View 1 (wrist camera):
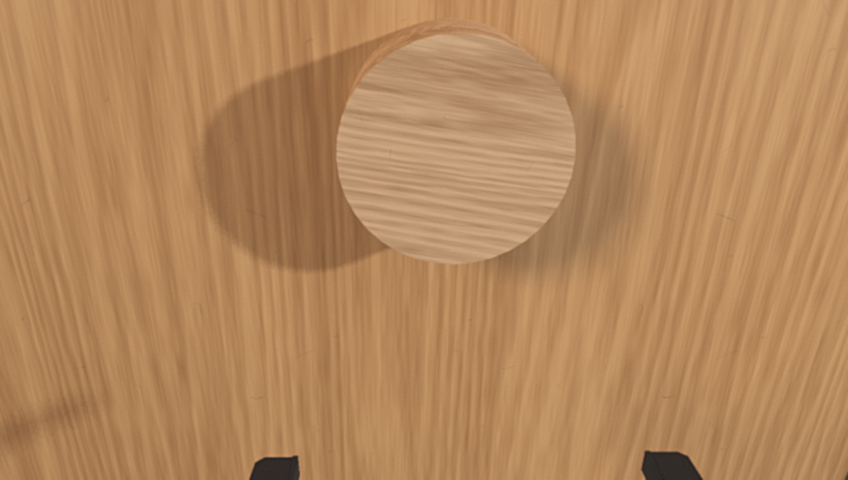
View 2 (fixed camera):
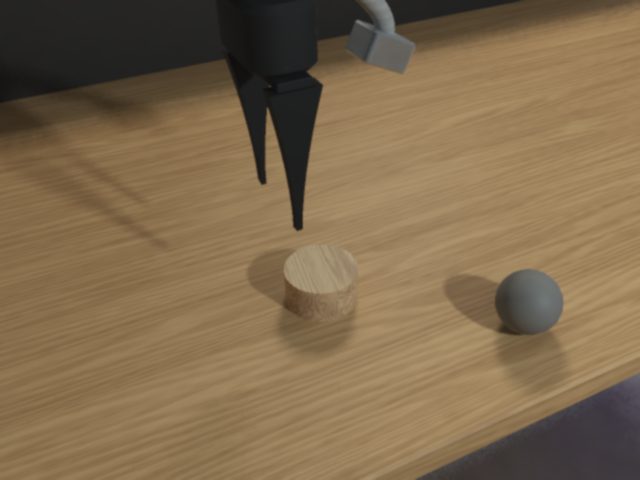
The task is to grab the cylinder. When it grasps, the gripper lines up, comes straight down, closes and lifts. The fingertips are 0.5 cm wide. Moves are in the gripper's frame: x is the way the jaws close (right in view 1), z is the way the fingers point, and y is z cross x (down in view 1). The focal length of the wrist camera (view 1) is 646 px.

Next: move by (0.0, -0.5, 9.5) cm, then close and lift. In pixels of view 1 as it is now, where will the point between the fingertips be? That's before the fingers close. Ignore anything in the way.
(443, 225)

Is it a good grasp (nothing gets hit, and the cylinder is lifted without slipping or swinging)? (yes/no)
no

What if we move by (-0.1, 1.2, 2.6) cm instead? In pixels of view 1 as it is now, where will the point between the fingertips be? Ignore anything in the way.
(453, 417)

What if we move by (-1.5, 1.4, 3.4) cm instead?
(392, 402)
